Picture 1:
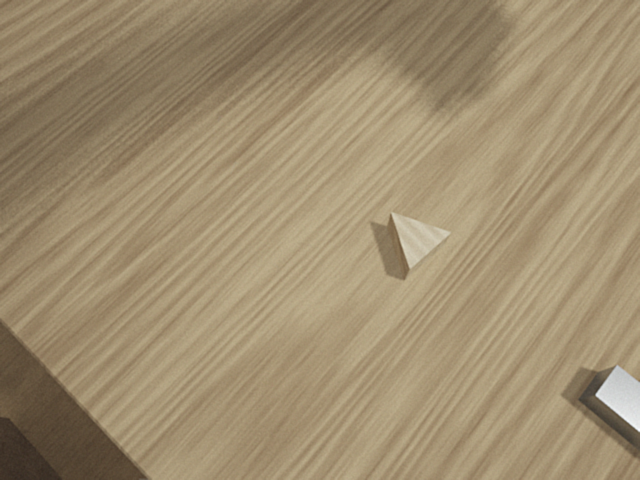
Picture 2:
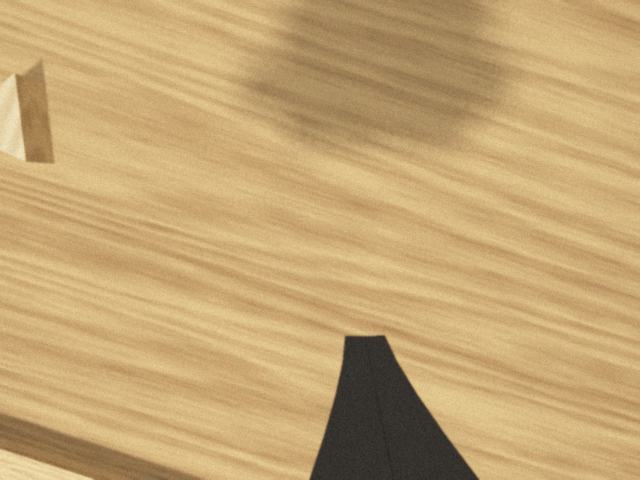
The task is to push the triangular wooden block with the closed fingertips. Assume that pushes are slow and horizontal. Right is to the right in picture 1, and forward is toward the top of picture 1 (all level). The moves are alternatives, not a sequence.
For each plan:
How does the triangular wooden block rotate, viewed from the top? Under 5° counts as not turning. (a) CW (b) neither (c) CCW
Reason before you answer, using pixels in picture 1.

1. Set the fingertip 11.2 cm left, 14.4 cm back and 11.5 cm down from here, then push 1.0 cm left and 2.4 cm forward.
Center of mass: (414, 244)
Path: (453, 266) to (435, 233)
Looking along the push, its line passes 1.6 cm right of the center of mass.
Pushing on the right turns it counterclockwise.
Answer: c

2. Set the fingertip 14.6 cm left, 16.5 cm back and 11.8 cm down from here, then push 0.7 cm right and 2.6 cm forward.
Center of mass: (414, 244)
Path: (402, 298) to (410, 261)
The line of the push goes through the center of mass.
That leaves almost no lever to turn it.
Answer: b

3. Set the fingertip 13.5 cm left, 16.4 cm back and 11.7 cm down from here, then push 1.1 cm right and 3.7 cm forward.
Center of mass: (414, 244)
Path: (419, 296) to (431, 244)
Looking along the push, its line passes 1.1 cm right of the center of mass.
Pushing on the right turns it counterclockwise.
Answer: c

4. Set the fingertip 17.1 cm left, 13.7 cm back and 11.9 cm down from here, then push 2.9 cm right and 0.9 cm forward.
Center of mass: (414, 244)
Path: (362, 258) to (405, 246)
The line of the push goes through the center of mass.
That leaves almost no lever to turn it.
Answer: b

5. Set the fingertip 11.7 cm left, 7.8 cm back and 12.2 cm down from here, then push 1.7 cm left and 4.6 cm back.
Center of mass: (414, 244)
Path: (434, 184) to (414, 242)
The line of the push goes through the center of mass.
That leaves almost no lever to turn it.
Answer: b

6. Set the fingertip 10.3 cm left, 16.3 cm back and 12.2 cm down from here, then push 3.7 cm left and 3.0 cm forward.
Center of mass: (414, 244)
Path: (466, 297) to (407, 255)
Looking along the push, its line passes 0.8 cm left of the center of mass.
Pushing on the left turns it clockwise.
Answer: a
